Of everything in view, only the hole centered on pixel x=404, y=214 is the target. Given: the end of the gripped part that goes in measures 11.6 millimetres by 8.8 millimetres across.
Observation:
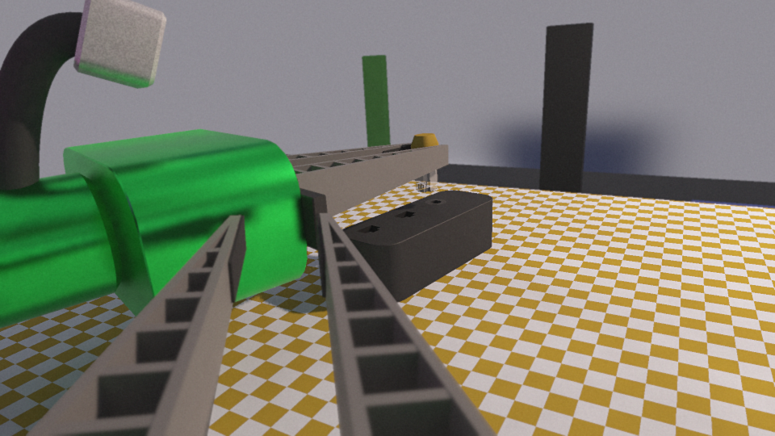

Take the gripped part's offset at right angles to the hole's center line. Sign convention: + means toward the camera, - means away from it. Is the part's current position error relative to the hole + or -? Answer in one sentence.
The error is -.

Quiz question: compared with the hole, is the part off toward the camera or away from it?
Away from it

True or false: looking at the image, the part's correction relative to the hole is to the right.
False
